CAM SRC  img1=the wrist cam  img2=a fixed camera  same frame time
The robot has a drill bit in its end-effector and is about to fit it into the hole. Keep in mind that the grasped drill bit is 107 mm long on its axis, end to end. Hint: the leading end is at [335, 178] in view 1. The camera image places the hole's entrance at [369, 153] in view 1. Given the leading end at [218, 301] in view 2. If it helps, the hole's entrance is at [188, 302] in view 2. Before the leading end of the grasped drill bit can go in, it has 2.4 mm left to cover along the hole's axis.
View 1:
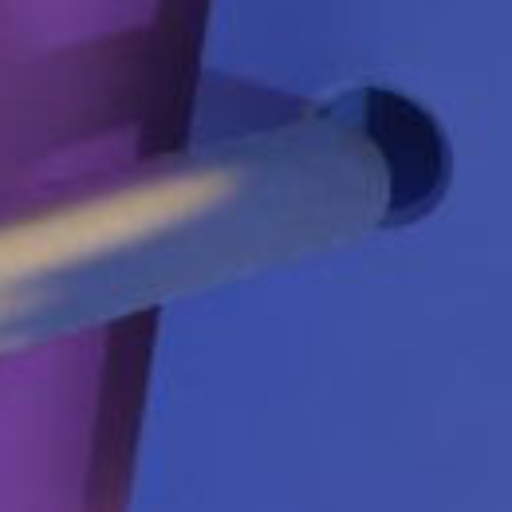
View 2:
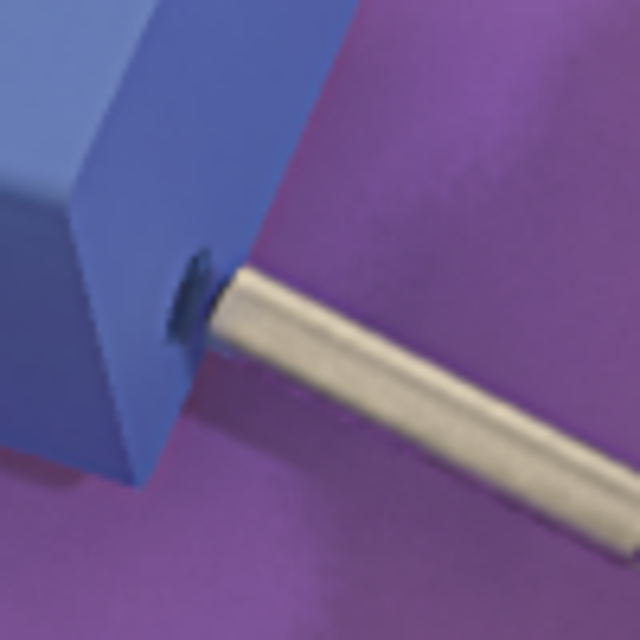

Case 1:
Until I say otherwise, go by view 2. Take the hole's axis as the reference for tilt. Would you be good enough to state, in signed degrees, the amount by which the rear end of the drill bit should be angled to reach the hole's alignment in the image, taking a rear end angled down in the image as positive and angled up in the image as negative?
-10°
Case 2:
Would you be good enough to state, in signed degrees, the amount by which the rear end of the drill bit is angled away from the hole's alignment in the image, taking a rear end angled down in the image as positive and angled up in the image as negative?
+10°
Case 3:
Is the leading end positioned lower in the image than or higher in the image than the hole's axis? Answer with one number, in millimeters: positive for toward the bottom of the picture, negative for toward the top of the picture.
-1.0
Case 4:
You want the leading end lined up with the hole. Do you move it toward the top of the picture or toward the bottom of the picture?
down
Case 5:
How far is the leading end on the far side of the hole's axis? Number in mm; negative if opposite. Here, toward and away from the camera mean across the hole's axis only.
1.7
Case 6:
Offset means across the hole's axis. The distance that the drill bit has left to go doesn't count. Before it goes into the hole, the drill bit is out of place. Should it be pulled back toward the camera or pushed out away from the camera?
Pulled back
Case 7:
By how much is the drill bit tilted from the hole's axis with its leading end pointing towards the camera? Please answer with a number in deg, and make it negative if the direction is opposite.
4
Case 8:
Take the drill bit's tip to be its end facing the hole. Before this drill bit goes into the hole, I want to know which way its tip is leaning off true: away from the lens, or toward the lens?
Toward the lens
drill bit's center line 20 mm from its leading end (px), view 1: [175, 223]
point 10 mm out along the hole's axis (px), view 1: [309, 198]
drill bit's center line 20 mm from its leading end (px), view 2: [400, 397]
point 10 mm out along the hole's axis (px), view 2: [284, 333]
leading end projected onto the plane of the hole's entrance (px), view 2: [195, 293]
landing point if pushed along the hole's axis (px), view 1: [349, 168]
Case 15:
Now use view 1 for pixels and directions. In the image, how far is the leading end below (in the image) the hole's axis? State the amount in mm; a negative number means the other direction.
1.6
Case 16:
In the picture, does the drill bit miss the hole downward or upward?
It misses downward in the picture.
